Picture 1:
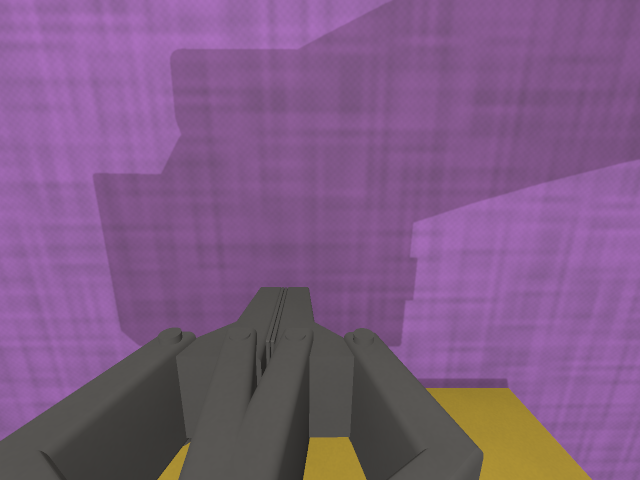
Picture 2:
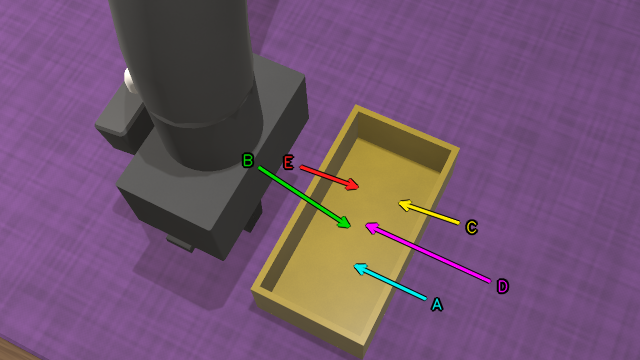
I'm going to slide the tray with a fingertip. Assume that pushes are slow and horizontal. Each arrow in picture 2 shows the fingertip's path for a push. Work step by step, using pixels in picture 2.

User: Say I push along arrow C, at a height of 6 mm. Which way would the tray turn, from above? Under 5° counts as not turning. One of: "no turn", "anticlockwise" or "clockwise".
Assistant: Center of mass: (358, 230)
Path: (458, 222) to (400, 203)
Looking along the push, its line passes 31 mm right of the center of mass.
Pushing on the right turns it counterclockwise.
Answer: anticlockwise
